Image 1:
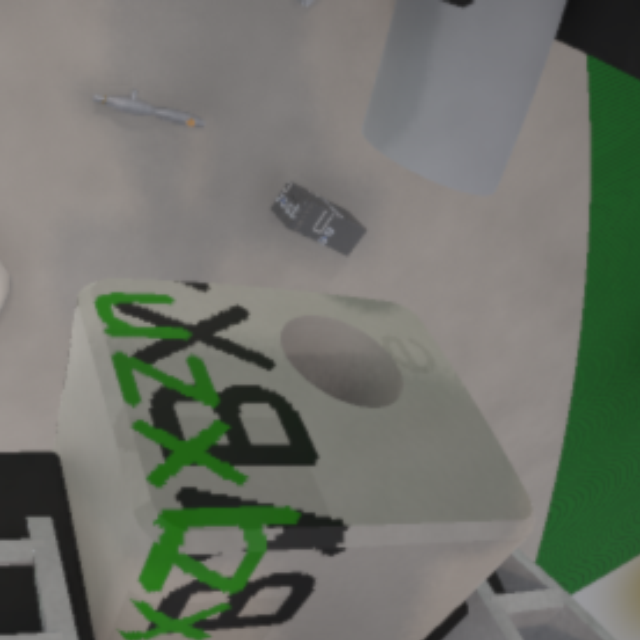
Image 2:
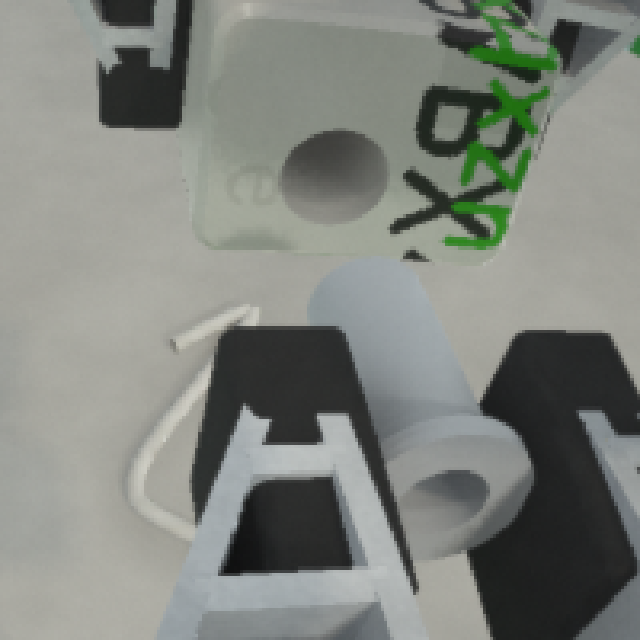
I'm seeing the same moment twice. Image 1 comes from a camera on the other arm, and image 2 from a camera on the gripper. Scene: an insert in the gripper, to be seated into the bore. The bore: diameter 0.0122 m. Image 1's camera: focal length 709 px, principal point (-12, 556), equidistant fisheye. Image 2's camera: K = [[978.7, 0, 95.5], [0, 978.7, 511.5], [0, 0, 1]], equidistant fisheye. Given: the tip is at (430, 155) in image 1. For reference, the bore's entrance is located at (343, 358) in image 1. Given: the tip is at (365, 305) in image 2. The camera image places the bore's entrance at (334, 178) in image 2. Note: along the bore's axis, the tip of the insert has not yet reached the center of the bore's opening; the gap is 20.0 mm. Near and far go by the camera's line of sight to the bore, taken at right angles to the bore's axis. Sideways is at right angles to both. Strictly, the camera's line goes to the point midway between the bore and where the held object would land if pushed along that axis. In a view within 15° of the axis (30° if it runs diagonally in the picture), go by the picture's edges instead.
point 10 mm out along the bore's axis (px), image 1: (386, 268)
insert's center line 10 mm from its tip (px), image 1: (468, 39)
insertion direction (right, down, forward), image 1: [-0.04, 0.55, 0.84]
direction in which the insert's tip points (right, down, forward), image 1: [0.01, 0.54, 0.84]
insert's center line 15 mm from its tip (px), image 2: (411, 420)
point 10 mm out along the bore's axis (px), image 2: (355, 231)
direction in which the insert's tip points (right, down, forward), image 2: [-0.07, -0.77, 0.63]
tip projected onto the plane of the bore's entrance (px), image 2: (324, 189)
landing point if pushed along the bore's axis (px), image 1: (344, 348)
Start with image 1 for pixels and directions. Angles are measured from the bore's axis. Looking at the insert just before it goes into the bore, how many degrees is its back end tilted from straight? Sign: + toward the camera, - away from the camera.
+2.0°
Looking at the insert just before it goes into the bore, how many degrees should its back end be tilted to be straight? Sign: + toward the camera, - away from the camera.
-2.0°
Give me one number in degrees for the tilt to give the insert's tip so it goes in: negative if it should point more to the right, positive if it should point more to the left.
+2.1°
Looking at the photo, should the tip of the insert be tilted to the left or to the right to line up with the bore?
To the left.
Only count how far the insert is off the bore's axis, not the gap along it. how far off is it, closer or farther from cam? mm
farther, 1.7 mm
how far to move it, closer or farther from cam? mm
closer, 1.7 mm
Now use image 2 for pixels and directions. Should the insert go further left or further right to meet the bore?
right
